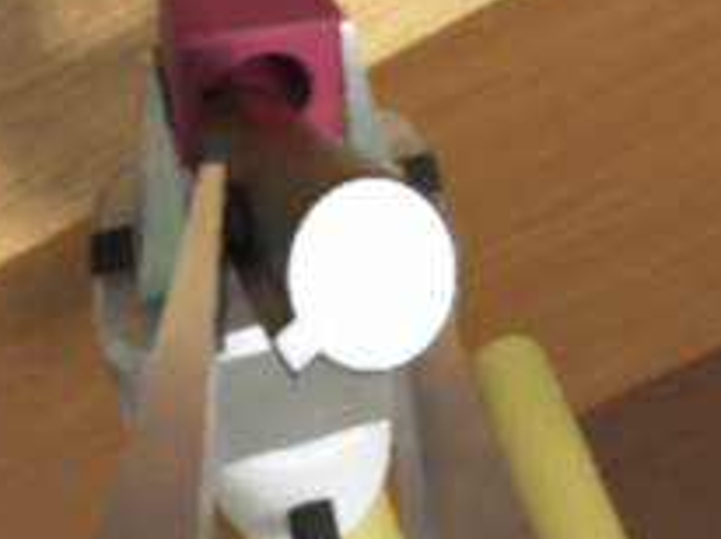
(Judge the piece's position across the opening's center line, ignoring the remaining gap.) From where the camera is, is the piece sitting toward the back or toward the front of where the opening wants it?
back

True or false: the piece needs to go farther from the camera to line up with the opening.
False

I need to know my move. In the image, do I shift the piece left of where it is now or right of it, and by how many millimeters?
Right of it, 6.9 mm

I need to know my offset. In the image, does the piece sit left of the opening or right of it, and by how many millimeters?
Left of it, 6.9 mm

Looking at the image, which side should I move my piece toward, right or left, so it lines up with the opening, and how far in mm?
Right, 6.9 mm

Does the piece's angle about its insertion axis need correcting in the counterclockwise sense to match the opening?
No.

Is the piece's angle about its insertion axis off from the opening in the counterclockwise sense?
Yes.

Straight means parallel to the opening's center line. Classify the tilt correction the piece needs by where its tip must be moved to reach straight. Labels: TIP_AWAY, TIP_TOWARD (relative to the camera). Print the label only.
TIP_TOWARD
